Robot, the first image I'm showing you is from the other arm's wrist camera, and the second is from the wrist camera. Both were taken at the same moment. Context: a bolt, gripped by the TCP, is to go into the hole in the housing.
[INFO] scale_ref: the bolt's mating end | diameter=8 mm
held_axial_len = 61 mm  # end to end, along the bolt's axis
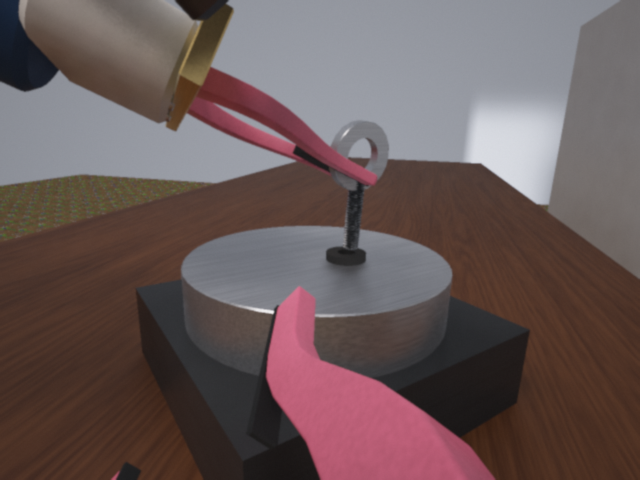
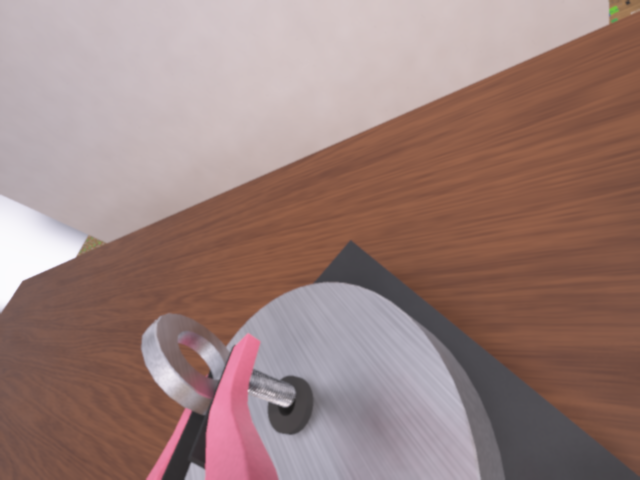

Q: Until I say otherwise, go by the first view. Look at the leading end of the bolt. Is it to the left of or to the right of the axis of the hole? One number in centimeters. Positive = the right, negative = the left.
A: 0.19
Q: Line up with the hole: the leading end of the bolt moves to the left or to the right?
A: Left
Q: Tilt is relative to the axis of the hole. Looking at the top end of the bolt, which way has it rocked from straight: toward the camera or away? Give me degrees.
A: Toward the camera, 6°
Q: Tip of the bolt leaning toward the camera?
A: No
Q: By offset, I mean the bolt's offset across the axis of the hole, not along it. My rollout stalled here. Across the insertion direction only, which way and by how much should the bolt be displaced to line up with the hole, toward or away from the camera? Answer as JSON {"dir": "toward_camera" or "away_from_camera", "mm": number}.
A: {"dir": "away_from_camera", "mm": 3.5}
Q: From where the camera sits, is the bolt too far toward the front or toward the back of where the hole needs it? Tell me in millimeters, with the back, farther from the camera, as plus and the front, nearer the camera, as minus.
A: -3.5 mm
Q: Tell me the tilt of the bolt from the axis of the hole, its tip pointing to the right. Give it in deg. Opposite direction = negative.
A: -3
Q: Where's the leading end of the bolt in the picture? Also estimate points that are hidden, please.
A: (350, 246)
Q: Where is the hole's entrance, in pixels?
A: (346, 252)
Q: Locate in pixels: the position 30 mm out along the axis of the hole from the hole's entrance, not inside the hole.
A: (348, 193)
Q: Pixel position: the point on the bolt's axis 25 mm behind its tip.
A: (355, 198)
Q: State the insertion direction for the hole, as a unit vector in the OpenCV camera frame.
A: [-0.03, 0.96, 0.27]
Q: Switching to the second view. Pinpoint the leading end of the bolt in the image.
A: (287, 395)
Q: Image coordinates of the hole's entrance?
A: (286, 403)
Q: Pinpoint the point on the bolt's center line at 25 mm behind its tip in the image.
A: (243, 378)
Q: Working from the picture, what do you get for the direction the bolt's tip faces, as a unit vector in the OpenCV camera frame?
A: [0.50, 0.55, 0.67]
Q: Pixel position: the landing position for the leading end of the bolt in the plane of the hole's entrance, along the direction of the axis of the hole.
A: (293, 397)
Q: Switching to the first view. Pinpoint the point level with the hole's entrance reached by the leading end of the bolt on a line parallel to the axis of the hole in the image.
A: (349, 254)
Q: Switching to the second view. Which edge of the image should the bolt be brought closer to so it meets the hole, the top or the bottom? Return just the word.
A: bottom
